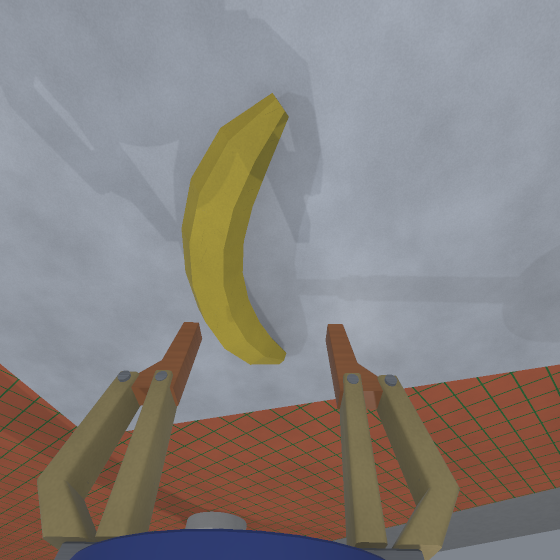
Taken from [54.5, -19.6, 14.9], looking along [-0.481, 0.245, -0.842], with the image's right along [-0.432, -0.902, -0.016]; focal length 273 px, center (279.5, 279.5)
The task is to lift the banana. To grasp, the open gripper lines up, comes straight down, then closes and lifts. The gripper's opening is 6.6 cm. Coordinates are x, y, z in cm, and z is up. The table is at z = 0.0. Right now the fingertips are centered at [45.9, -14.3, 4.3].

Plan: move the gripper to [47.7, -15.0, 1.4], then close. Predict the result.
A finger hits the banana on the way in.

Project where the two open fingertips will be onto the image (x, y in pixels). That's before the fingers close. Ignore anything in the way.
[205, 271] and [319, 272]

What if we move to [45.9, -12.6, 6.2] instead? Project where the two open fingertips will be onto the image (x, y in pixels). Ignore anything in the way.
[161, 369] and [297, 371]

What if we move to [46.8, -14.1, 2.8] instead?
[194, 303] and [313, 304]
